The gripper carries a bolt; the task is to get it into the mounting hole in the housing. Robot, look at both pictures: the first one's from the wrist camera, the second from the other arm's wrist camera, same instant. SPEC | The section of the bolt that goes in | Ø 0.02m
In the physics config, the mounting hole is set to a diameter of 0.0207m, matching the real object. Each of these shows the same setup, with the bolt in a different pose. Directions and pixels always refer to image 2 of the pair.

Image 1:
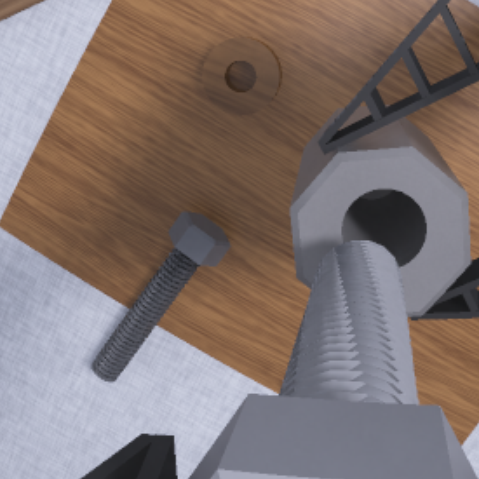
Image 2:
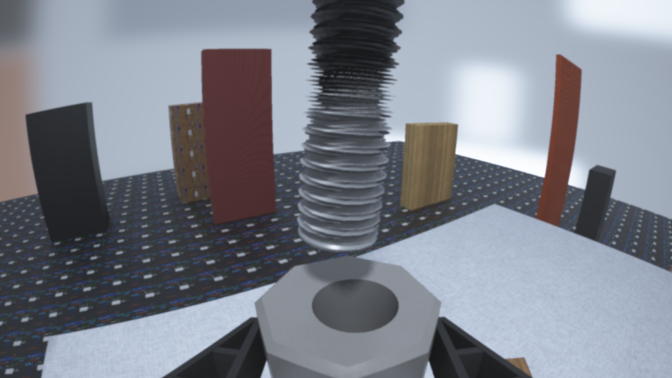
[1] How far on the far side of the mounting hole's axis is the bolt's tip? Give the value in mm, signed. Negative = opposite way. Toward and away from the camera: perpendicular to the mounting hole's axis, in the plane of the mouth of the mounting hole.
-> 9.5
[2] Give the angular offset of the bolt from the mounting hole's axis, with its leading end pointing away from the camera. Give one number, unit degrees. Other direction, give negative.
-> 0.0
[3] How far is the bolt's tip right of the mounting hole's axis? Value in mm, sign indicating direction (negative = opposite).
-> -4.3
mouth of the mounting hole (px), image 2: (355, 303)

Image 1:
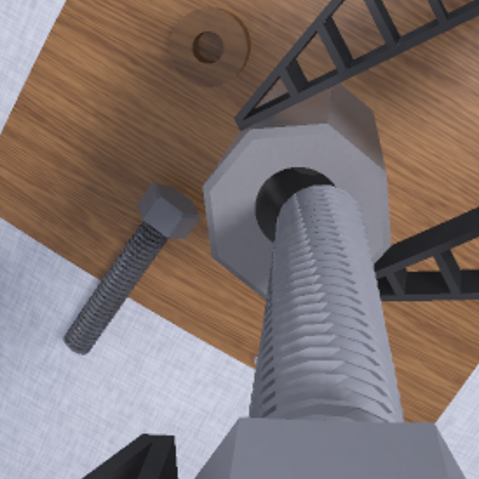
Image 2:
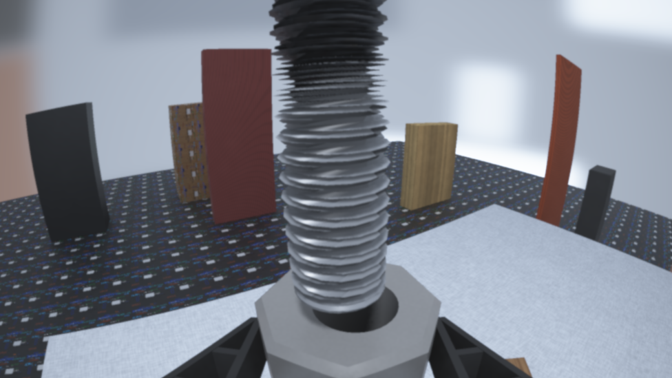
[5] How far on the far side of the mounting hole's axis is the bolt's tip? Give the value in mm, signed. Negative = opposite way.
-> -4.2
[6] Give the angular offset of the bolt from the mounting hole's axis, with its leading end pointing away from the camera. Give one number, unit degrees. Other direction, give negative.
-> 1.8
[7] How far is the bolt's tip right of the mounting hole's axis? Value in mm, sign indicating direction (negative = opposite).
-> -3.5
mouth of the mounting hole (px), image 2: (355, 303)
